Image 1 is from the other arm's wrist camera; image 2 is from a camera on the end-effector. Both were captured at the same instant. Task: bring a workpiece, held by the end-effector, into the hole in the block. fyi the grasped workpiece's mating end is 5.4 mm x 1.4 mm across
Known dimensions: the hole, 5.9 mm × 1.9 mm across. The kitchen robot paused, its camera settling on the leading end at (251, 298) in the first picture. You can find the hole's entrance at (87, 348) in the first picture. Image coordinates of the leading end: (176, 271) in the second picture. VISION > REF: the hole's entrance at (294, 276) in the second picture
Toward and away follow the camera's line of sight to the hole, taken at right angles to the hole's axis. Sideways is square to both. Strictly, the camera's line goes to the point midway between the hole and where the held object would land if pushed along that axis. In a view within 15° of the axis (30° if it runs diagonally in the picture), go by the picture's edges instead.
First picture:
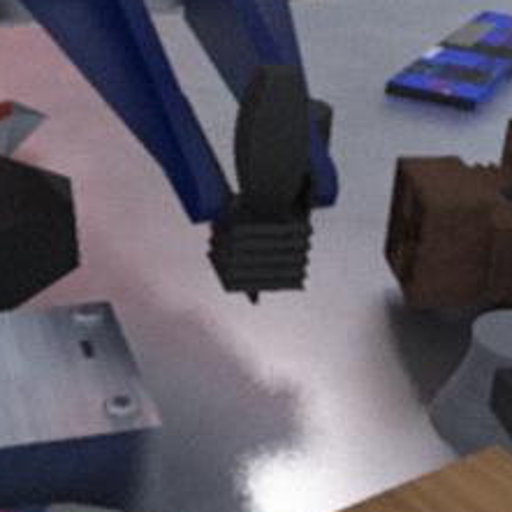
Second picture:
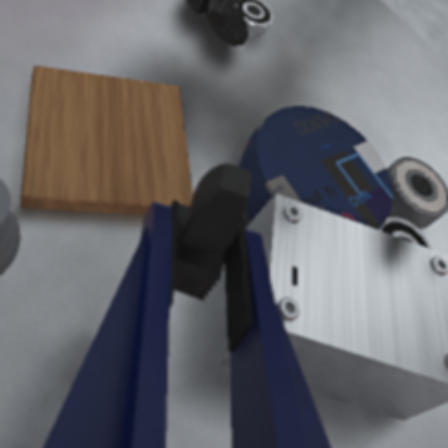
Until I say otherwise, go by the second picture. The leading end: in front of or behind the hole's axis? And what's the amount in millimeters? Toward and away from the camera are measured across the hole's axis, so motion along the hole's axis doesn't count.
In front, 27 mm
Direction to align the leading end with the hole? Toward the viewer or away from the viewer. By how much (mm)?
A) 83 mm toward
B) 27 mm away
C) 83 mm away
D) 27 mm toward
B
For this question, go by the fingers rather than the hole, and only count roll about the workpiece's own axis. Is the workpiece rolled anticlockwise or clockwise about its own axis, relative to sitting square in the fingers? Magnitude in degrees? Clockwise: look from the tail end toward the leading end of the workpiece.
Can't tell exactly from this view: probably between 24 degrees clockwise and 4 degrees anticlockwise. A closer look or another angle would help.
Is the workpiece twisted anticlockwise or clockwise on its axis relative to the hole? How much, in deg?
Can't tell exactly from this view: somewhere between 16 degrees clockwise and 12 degrees anticlockwise. I'd look again from closer, or from another side.
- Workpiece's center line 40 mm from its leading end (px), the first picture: (276, 96)
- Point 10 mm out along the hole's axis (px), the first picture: (86, 300)
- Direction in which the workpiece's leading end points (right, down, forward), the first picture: [-0.05, 0.86, 0.51]
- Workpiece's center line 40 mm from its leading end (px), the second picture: (228, 191)
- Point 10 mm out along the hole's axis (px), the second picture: (311, 260)
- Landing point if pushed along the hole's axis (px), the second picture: (175, 272)
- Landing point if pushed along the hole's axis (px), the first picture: (251, 300)
